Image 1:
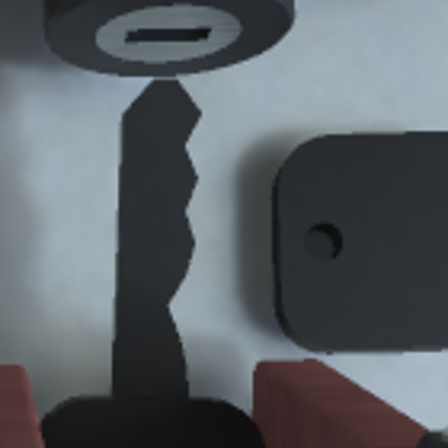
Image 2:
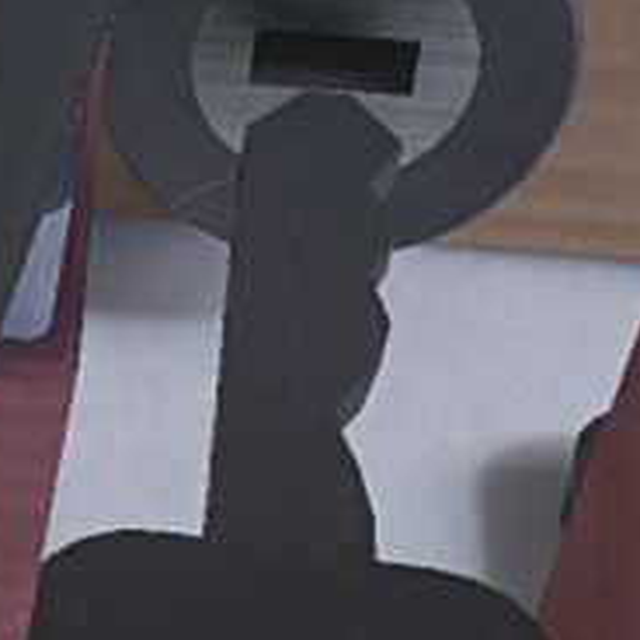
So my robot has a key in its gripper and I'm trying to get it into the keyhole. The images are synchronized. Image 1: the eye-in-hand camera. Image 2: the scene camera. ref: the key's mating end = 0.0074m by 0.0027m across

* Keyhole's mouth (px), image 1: x=167, y=34
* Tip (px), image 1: x=163, y=81
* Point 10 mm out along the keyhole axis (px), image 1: x=169, y=141
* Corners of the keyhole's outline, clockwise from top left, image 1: x=127, y=29, x=212, y=27, x=207, y=40, x=124, y=42
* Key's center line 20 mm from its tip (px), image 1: x=154, y=297
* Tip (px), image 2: x=325, y=113
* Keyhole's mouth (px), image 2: x=334, y=62
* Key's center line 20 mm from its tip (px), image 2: x=301, y=416
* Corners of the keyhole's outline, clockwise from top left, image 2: x=256, y=27, x=422, y=40, x=412, y=96, x=248, y=83
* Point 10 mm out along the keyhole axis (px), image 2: x=337, y=170
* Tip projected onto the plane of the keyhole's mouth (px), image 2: x=324, y=69
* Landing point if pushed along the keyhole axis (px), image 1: x=162, y=36
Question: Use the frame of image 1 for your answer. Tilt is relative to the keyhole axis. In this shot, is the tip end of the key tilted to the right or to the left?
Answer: It's tilted to the right.
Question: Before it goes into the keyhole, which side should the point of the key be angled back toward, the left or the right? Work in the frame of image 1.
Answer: It should be angled back toward the left.
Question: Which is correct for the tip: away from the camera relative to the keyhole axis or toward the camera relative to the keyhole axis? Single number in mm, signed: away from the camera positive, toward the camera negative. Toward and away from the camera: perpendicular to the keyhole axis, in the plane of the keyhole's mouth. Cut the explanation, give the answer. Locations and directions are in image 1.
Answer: 0.4
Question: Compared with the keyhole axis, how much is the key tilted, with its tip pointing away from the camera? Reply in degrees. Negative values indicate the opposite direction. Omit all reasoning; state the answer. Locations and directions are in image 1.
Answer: -11.6
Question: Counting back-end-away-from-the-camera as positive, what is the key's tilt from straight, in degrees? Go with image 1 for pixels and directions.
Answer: 11.6 degrees
